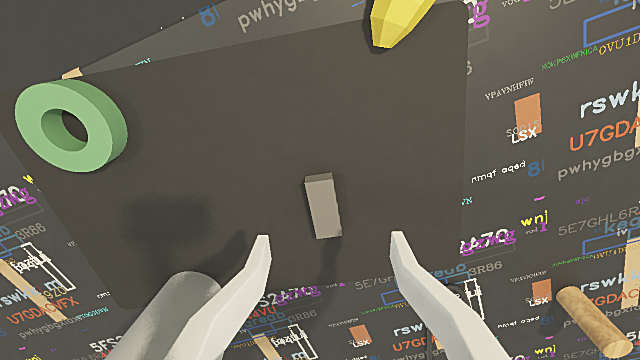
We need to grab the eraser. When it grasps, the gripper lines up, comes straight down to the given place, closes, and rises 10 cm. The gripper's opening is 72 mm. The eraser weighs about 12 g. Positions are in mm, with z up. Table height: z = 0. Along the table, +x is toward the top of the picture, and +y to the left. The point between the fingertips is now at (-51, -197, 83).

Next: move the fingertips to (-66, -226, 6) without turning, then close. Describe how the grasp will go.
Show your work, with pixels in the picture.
Open fingertips: (319, 202) and (405, 200)
Their height above the table: 6 mm
Way in: a finger hits the eraser at (318, 196).
Answer: A finger hits the eraser on the way in.
